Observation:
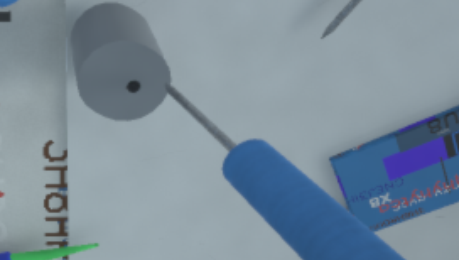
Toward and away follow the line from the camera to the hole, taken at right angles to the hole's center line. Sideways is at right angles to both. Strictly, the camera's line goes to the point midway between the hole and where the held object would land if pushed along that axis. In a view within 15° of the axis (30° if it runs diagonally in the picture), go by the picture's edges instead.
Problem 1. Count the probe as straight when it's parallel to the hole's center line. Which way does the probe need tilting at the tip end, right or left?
Right
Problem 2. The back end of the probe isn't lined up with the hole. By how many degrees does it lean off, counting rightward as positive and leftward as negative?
+12.4°
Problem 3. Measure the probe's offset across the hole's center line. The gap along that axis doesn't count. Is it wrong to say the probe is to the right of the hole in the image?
No
